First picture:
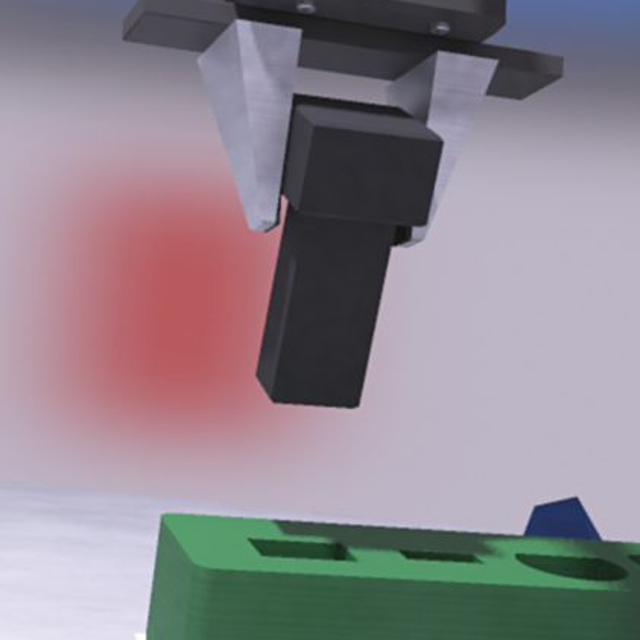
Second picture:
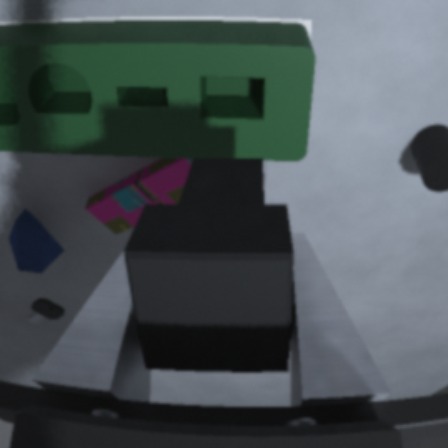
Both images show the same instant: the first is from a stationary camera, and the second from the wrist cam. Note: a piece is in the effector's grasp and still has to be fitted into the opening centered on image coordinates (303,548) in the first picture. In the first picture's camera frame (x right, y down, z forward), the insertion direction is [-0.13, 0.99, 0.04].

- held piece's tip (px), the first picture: (306, 395)
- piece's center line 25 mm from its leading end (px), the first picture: (324, 300)
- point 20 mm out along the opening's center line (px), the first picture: (314, 467)
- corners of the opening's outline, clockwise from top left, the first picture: (246, 536), (341, 542), (361, 561), (263, 555)
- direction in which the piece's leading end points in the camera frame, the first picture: [-0.19, 0.96, 0.23]
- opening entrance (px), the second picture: (232, 98)
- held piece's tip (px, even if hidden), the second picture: (228, 179)
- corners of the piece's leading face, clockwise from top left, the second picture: (197, 160), (259, 160), (259, 197), (199, 197)
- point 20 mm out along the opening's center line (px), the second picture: (229, 123)
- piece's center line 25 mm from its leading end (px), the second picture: (224, 213)
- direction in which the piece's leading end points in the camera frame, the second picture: [-0.01, -0.31, 0.95]
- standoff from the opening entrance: 35.1 mm
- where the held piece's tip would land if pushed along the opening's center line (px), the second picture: (233, 128)
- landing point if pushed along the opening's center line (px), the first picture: (287, 534)

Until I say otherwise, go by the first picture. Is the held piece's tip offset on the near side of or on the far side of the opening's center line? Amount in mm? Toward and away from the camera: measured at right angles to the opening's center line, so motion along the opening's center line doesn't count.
far side, 12.7 mm

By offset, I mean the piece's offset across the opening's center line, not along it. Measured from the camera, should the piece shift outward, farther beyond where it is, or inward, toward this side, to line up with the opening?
Inward

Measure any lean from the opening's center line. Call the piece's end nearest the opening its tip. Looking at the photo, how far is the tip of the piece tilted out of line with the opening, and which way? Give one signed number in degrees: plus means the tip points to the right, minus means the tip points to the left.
-3°

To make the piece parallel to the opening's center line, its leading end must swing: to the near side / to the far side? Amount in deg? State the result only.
near side, 11°

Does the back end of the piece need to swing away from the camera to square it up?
Yes

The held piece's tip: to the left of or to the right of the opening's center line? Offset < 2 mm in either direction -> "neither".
left
